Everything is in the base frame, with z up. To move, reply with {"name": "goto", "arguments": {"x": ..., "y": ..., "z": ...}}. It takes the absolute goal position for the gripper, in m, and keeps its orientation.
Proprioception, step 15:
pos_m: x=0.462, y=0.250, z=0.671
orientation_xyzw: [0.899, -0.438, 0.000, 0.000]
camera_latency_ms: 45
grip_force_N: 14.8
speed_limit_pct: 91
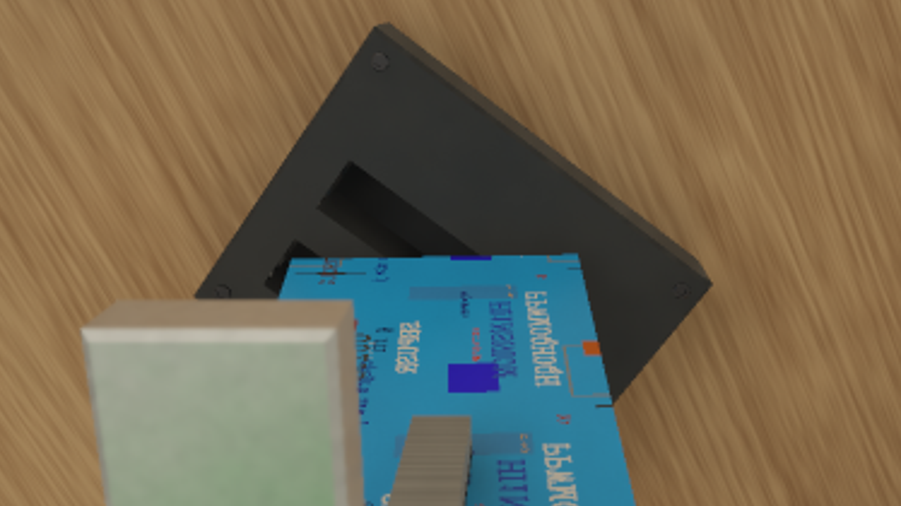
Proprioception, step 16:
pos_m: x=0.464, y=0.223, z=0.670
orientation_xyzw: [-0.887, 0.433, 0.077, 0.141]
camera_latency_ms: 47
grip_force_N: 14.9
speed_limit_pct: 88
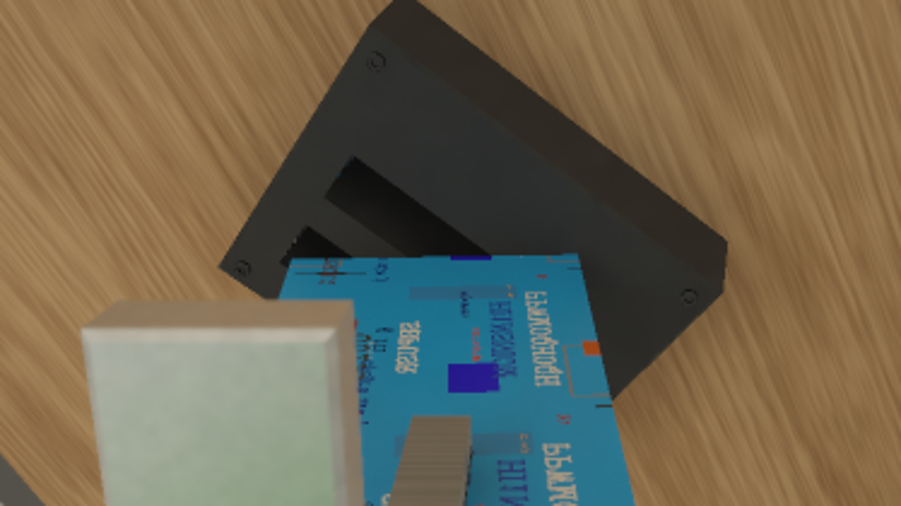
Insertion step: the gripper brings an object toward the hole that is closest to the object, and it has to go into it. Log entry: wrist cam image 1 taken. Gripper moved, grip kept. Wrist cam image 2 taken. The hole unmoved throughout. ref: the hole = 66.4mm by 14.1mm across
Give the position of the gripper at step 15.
x=0.462, y=0.250, z=0.671
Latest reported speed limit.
88%
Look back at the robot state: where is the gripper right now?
x=0.464, y=0.223, z=0.670
